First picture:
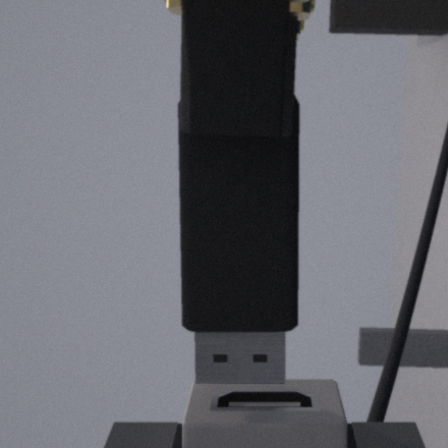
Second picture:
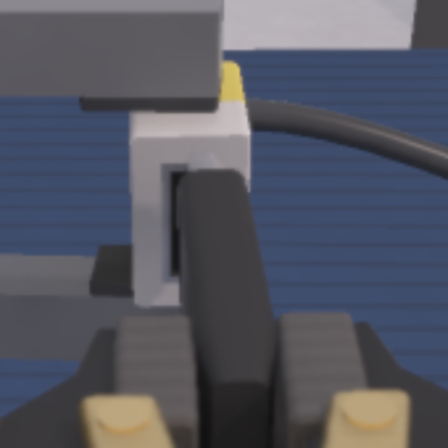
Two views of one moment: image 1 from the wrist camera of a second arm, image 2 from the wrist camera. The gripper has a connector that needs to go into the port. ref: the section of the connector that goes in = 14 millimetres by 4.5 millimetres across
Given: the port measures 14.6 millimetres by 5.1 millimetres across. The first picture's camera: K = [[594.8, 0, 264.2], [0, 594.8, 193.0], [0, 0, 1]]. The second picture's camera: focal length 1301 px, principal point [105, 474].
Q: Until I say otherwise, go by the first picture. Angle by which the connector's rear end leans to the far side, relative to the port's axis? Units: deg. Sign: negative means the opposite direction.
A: 1

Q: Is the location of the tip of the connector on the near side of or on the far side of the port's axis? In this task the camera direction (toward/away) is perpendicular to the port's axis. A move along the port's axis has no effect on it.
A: far side

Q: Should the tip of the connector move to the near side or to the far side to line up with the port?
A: near side
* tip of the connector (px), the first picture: [240, 378]
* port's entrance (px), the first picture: [264, 399]
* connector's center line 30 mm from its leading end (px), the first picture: [239, 191]
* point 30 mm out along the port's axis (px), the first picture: [264, 211]
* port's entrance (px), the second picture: [190, 224]
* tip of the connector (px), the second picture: [206, 205]
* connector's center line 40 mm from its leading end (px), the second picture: [231, 381]
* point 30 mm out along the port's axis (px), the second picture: [198, 348]
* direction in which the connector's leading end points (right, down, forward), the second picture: [0.00, -0.60, 0.80]
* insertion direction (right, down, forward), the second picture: [0.02, -0.60, 0.80]
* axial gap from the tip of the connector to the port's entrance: 3 mm
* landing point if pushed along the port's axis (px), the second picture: [205, 196]
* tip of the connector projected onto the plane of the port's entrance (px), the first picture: [241, 393]

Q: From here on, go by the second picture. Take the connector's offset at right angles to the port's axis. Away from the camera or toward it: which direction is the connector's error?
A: Toward the camera.

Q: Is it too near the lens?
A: Yes
